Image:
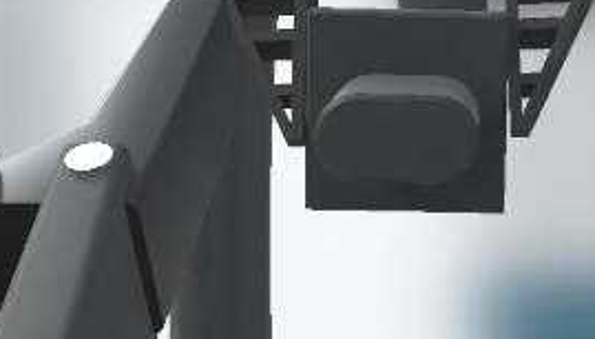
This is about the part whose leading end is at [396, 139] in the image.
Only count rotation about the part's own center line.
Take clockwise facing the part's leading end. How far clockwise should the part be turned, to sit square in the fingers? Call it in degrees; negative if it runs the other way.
-4
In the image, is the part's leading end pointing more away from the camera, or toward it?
toward
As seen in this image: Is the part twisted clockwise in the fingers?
yes
